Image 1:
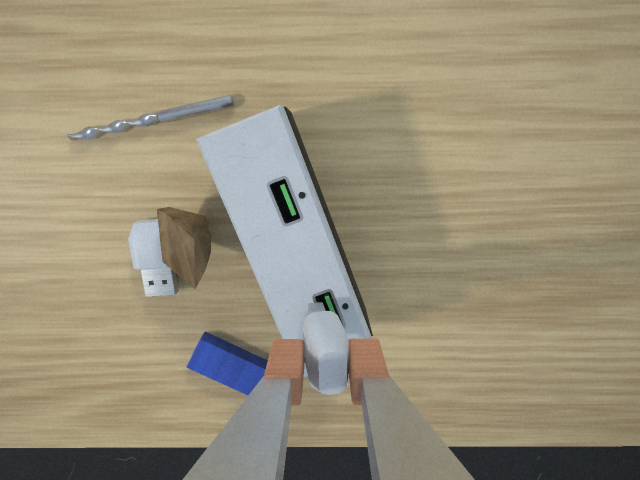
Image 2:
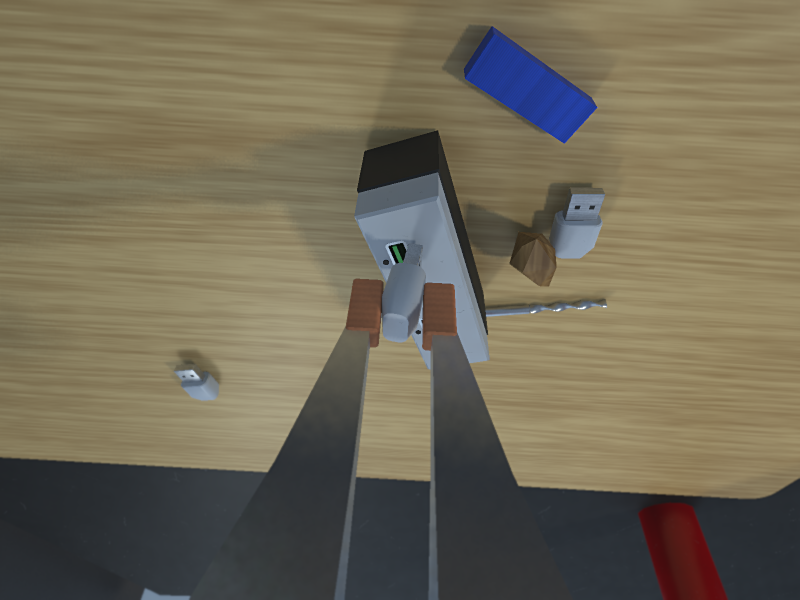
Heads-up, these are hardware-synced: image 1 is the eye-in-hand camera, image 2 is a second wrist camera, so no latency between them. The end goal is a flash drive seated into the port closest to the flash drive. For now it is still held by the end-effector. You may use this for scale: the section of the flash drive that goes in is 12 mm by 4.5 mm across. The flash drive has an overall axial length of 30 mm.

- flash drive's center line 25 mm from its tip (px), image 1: (329, 363)
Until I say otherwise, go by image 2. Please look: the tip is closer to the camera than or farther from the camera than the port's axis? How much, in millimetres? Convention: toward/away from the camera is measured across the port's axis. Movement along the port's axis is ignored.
closer, 2.0 mm
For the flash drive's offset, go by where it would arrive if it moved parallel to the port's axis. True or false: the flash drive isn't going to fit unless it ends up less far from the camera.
False
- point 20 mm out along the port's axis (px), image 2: (398, 304)
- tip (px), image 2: (415, 258)
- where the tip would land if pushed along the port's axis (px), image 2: (415, 254)
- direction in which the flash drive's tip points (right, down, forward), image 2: [0.20, -0.69, 0.70]
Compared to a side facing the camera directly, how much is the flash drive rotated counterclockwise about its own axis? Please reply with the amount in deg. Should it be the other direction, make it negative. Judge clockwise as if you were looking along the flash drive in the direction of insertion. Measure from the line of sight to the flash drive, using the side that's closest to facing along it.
+9
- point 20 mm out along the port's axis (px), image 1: (330, 341)
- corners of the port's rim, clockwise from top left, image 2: (387, 245), (403, 242), (414, 270), (400, 273)
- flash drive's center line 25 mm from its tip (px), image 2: (398, 315)
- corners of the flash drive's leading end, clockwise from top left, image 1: (307, 302), (322, 301), (323, 337), (308, 339)
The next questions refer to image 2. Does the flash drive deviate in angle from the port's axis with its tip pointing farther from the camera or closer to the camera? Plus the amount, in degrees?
farther, 1 deg
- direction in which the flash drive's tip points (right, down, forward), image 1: [-0.15, -0.24, 0.96]
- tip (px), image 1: (315, 320)
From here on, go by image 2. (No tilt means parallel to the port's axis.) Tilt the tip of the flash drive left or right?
Left
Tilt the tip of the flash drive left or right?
Left
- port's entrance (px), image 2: (401, 258)
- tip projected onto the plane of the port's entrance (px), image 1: (315, 318)
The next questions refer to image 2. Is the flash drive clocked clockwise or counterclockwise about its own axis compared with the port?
clockwise
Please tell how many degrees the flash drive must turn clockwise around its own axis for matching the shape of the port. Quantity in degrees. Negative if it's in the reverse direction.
-20
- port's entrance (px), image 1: (329, 311)
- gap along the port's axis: 1.9 mm
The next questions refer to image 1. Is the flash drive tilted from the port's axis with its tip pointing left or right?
left
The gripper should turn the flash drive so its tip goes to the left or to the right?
So the tip goes to the right.
